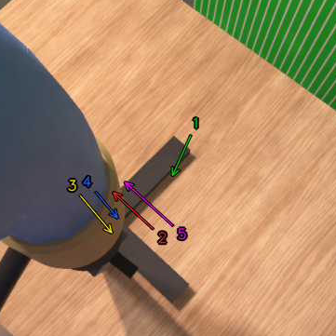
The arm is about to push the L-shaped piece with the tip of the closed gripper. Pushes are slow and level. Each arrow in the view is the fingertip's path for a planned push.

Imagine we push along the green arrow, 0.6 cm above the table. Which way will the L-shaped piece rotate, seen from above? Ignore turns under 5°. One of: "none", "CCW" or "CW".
none
